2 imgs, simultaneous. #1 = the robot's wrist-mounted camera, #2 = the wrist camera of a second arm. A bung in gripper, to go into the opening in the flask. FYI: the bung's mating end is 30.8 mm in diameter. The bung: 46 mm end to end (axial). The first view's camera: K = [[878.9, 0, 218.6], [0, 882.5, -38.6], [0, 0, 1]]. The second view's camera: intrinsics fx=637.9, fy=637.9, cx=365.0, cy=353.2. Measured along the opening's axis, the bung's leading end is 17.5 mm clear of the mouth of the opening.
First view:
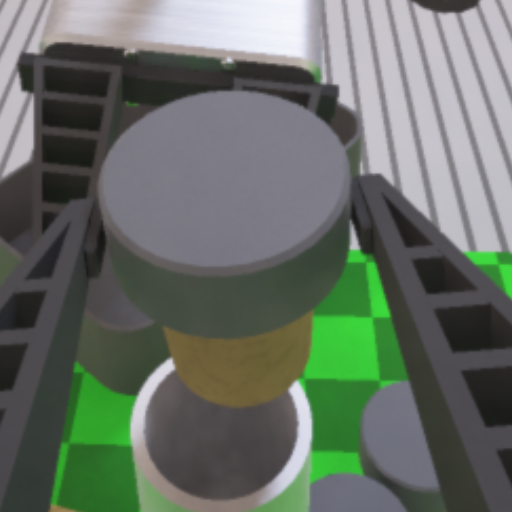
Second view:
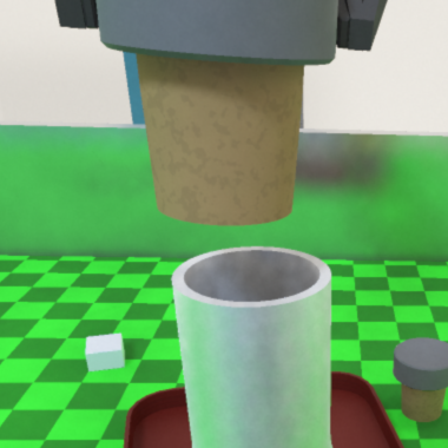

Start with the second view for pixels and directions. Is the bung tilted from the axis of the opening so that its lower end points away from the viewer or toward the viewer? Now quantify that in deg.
toward, 1.5 degrees
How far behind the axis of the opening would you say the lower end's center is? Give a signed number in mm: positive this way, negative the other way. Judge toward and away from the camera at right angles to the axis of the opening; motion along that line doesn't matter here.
-4.9
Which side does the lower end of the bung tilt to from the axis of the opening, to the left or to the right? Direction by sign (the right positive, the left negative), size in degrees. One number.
-2.8
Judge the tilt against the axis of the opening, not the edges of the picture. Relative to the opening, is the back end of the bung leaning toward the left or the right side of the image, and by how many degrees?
Toward the right side, 2.8 degrees
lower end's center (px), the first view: (240, 340)
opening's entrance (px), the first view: (221, 421)
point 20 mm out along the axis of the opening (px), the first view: (217, 356)
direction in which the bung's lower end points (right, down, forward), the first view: [0.08, 0.85, 0.51]
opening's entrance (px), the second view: (252, 273)
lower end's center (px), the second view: (226, 206)
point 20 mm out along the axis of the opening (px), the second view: (248, 188)
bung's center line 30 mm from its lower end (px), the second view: (222, 49)
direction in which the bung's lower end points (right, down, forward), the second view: [-0.08, 0.88, 0.46]
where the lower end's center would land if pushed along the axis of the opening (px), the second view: (231, 283)
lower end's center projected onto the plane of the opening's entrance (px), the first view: (242, 396)
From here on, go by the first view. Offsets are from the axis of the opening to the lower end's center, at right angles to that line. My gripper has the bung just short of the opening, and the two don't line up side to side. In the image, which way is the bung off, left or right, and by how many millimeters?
Right, 4.5 mm
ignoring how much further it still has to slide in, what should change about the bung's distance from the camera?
make it closer
